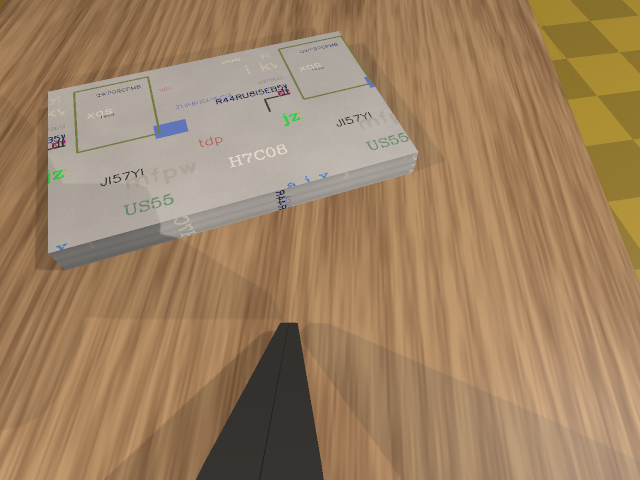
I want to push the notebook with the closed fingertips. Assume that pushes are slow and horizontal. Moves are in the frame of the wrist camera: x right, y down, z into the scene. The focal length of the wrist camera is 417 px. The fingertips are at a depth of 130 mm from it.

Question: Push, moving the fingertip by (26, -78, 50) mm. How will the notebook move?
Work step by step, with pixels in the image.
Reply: The push goes from (289, 327) to (358, 122).
In the image, it goes mostly up.
The center of mass is at (224, 130).
The push's line passes right of the center of mass.
Pushing up, right of the center of mass, turns it counterclockwise.
Answer: It slides, and turns counterclockwise by about 20° (seen from above).

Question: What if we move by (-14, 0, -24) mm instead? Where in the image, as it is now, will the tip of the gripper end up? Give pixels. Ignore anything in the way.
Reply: (227, 346)

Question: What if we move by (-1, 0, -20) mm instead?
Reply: (281, 342)

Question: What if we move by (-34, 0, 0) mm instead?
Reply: (181, 327)
